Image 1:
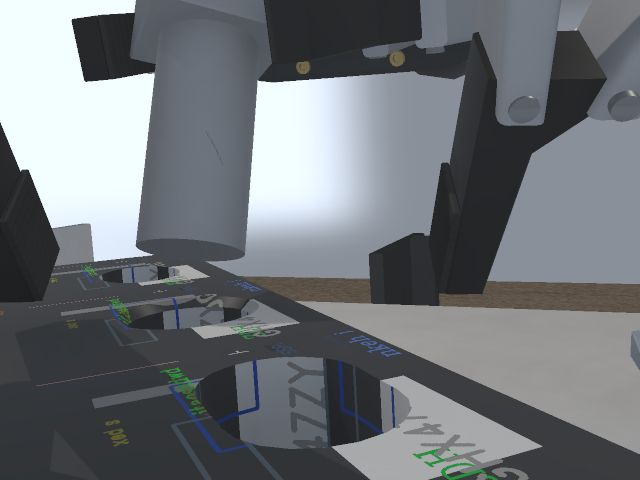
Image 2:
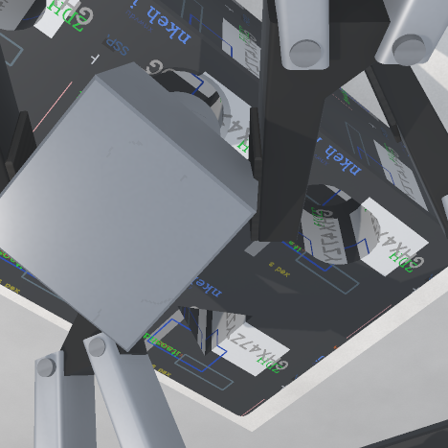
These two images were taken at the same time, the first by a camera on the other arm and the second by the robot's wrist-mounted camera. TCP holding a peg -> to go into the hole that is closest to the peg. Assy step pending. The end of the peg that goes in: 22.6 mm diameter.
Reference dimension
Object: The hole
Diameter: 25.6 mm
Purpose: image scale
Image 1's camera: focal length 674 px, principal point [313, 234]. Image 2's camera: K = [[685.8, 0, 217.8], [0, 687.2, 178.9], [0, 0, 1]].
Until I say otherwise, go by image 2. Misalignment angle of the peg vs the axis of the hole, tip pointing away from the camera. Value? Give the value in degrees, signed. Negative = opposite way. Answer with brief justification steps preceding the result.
Tip at [177, 135]
50 mm back along its center line: [143, 179]
If it were straight, that would be at [161, 260]
The difference has a component of 68.4 px toward the camera
At about 4.07 px/mm, that's 68.4 / 4.07 = 16.8 mm
Its back end leans asin(16.8 / 50) = 20° that way, so its tip points away from the camera
So: 20
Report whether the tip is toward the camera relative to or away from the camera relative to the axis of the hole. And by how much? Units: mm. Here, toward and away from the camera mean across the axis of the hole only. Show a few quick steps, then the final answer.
Image 2: tip at [177, 135], hole at [177, 116]
Image 1: tip at [191, 250], hole at [188, 311]
Let g be the gap along the axis, d the offset away from image 2's camera, and s the offset to the right in image 2
s ≈ 0.6 mm
In image 2 it looks 4.8 mm out along the axis: 0.48 g + 0.88 d = 4.8
In image 1 it looks 12.5 mm out along the axis: 0.98 g - 0.15 d - 0.15 s = 12.5
Solving: g = 12.6 mm, d = -1.4 mm
So: toward, 1.4 mm
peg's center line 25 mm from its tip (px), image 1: [201, 138]
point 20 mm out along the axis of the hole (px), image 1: [181, 216]
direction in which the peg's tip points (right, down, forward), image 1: [-0.05, 0.97, -0.23]
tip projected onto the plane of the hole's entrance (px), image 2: [180, 112]
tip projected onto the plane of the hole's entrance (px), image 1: [195, 310]
